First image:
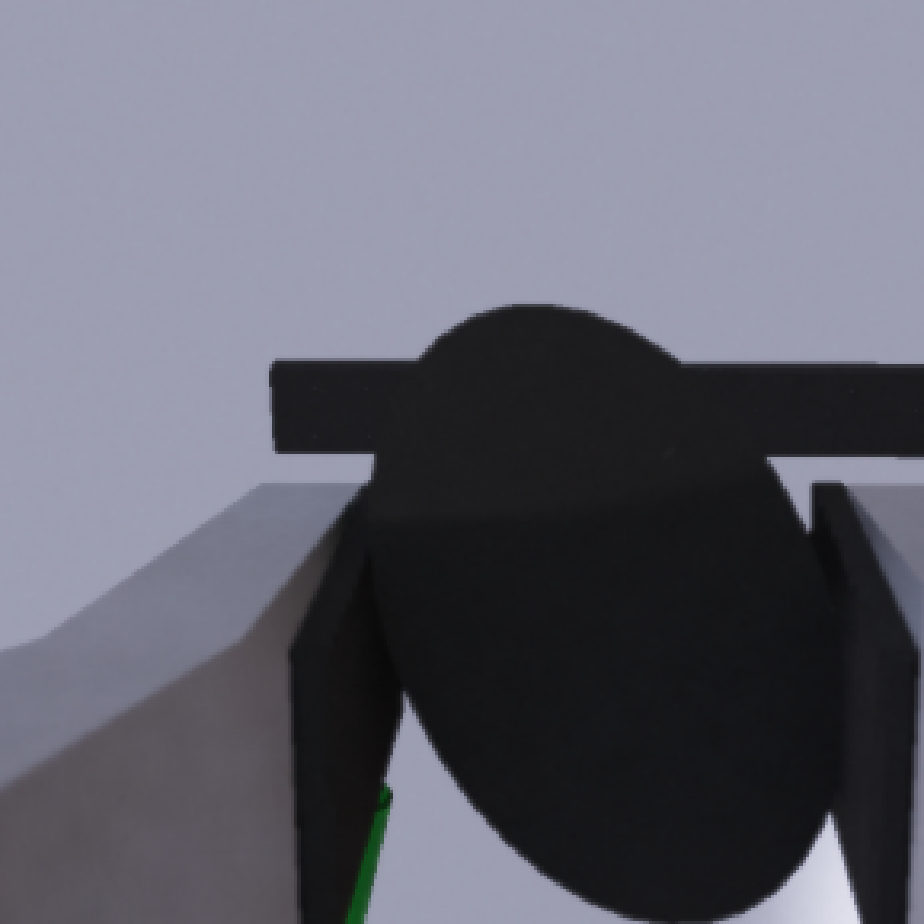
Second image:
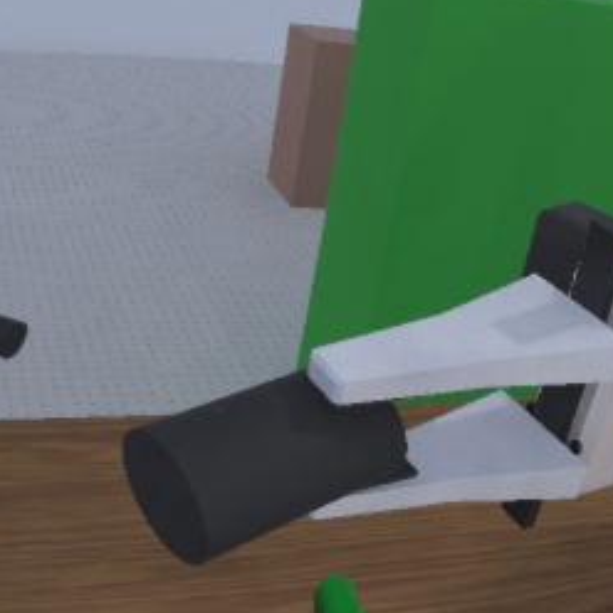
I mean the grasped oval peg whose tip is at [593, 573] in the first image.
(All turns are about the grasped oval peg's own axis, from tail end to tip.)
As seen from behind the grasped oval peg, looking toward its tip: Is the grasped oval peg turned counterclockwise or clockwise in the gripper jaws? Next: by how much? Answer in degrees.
counterclockwise, 25°
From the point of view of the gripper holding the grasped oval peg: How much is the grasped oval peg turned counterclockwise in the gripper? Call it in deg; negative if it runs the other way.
+25
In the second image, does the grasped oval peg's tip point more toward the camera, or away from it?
toward
